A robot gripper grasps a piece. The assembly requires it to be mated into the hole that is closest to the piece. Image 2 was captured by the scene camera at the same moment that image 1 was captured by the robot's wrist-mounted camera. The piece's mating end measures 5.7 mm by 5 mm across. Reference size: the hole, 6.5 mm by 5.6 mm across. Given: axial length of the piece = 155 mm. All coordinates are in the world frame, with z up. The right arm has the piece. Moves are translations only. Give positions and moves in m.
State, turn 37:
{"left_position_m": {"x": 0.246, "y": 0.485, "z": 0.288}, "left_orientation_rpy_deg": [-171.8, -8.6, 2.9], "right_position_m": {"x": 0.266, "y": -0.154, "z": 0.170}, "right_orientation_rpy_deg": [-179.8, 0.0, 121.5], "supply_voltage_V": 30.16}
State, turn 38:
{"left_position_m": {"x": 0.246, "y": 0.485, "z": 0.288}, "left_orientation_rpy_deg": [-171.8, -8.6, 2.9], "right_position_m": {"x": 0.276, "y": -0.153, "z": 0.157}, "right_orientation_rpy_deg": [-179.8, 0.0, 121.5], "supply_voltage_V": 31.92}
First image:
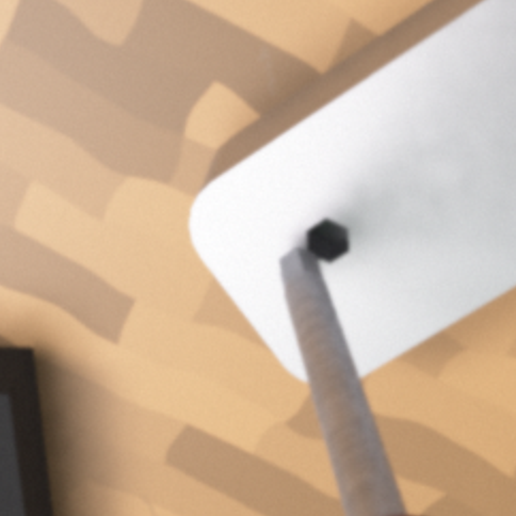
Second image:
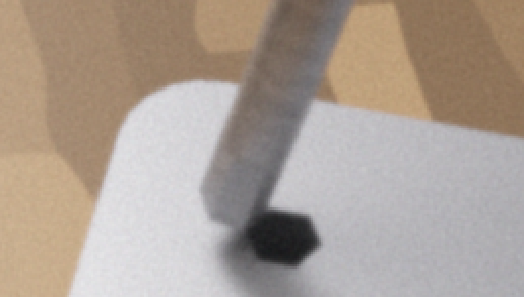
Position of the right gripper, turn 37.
{"x": 0.266, "y": -0.154, "z": 0.170}
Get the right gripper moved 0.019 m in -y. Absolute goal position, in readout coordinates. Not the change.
{"x": 0.276, "y": -0.172, "z": 0.157}
